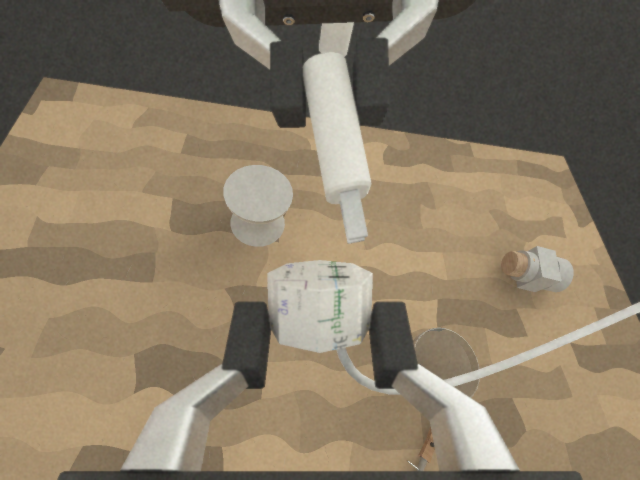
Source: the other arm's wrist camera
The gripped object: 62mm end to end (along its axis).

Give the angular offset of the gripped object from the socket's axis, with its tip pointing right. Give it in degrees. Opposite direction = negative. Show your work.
Tip at (357, 240)
50 mm back along its center line: (330, 105)
If it were straight, that would be at (360, 84)
The difference has a component of 30.5 px left
At about 2.97 px/mm, that's 30.5 / 2.97 = 10.3 mm
Its tail end leans asin(10.3 / 50) = 12° that way, so its tip points right
Answer: +12
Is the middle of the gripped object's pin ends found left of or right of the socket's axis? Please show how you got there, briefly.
Tip at (357, 240), socket at (338, 271)
Gap along the axis ≈ 11.6 mm
Pushed straight in, it lands at (356, 273)
Its miss has a component of 18.5 px right
Scale that way ≈ 2.85 px/mm
Offset = 18.5 / 2.85 = 6.5 mm
Answer: right
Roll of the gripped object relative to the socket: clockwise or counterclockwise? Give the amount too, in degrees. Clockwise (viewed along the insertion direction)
clockwise, 2°
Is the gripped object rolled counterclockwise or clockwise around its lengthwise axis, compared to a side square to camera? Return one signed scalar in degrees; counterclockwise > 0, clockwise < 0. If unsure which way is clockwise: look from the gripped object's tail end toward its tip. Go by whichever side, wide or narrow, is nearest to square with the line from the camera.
+4
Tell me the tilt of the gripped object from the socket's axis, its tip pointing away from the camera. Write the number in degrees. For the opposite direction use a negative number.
-16
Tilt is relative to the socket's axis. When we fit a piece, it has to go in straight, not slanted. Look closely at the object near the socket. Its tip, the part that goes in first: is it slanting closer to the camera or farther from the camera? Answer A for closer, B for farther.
A
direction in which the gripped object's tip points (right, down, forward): [0.18, 0.98, -0.11]
